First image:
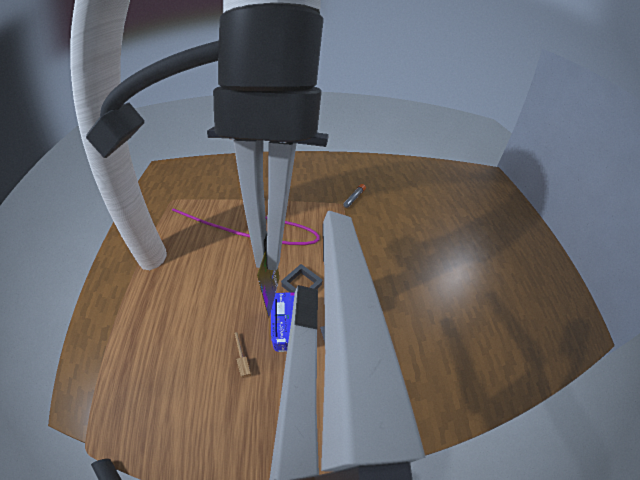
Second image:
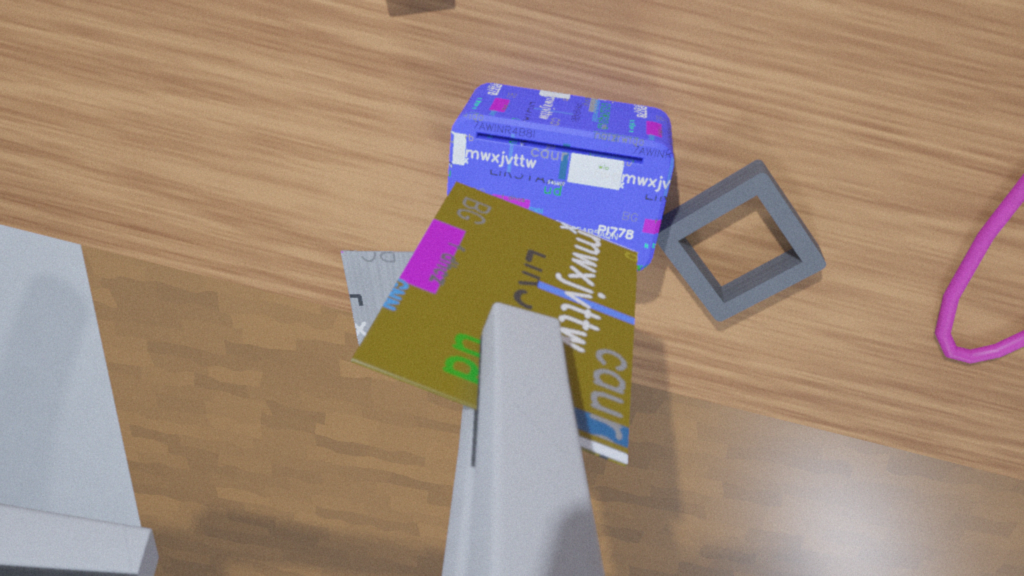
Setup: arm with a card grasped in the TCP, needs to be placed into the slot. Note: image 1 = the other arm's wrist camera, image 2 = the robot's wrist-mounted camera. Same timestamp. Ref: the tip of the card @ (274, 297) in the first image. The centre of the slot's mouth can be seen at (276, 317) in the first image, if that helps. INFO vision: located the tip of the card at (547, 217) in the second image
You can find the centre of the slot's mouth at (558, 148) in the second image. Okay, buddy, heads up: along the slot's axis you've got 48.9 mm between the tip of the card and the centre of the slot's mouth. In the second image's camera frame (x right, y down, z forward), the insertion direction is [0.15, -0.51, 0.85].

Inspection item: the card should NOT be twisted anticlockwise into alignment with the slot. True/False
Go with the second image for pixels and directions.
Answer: False
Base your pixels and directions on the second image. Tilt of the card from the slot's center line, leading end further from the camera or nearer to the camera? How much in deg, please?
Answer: further, 1 degree
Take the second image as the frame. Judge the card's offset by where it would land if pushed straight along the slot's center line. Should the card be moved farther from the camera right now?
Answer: No
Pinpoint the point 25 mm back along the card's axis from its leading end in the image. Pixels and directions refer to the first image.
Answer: (272, 286)
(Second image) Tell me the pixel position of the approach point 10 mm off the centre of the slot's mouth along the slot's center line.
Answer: (555, 159)
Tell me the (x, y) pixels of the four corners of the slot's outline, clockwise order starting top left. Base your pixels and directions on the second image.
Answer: (477, 132), (642, 158), (641, 164), (476, 138)
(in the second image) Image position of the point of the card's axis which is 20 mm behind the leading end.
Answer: (537, 250)
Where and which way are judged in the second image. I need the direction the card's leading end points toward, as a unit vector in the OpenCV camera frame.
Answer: [0.16, -0.49, 0.85]
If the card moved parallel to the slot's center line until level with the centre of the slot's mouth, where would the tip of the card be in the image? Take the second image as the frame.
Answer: (563, 152)
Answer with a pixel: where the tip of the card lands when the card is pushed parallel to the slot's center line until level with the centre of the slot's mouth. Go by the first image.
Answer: (277, 315)
